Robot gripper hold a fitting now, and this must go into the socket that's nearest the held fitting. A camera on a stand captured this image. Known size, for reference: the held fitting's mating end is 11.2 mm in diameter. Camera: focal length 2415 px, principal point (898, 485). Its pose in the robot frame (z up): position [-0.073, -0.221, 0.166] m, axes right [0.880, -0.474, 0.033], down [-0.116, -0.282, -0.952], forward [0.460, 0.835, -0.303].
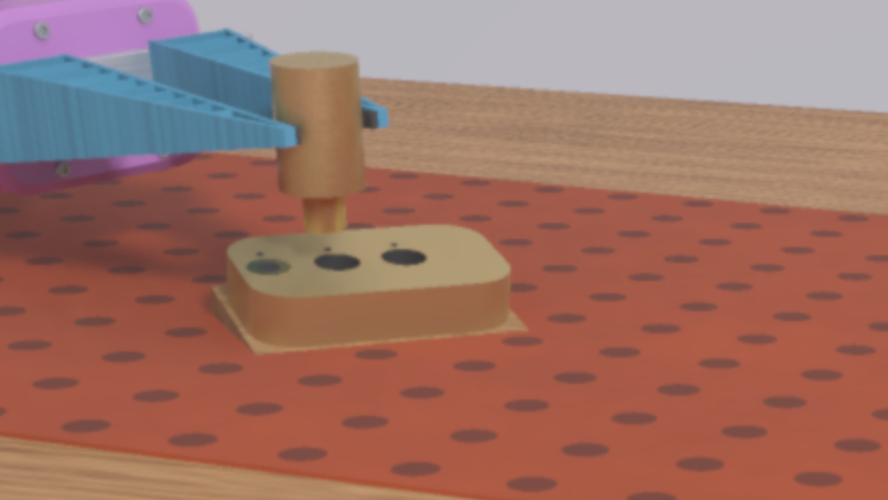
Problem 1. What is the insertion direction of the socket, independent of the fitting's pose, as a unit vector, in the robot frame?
[0.00, 0.17, -0.99]
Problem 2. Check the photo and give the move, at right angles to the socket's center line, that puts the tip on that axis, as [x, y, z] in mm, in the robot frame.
[4.0, 2.1, 0.3]
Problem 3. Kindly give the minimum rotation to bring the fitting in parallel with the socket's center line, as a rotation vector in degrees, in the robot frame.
[7, 2, 0]
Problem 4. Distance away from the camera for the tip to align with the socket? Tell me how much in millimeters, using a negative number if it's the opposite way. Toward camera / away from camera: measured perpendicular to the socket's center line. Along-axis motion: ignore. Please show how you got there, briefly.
Tip at (325, 228), socket at (337, 262)
Gap along the axis ≈ 10.8 mm
Pushed straight in, it lands at (325, 265)
Its miss has a component of 4.2 px toward the camera
Scale that way ≈ 1.35 px/mm
Offset = 4.2 / 1.35 = 3.1 mm
Answer: 3.1
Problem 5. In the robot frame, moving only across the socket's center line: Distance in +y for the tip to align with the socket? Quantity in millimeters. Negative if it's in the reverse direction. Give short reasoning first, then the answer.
Move right ≈ 3.2 mm, along [0.96, -0.27, -0.05]
Move away from the camera ≈ 3.1 mm, along [0.28, 0.95, 0.16]
y: 3.2 × -0.27 + 3.1 × 0.95 = 2.1 mm
Answer: 2.1
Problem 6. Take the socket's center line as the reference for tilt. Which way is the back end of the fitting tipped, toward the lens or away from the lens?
Away from the lens
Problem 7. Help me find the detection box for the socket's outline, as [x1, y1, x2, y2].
[313, 253, 360, 270]
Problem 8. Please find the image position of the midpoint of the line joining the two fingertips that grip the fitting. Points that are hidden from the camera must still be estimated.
(337, 127)
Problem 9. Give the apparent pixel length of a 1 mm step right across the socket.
3.7
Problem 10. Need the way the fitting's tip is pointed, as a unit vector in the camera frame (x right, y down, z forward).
[-0.02, 0.93, 0.36]
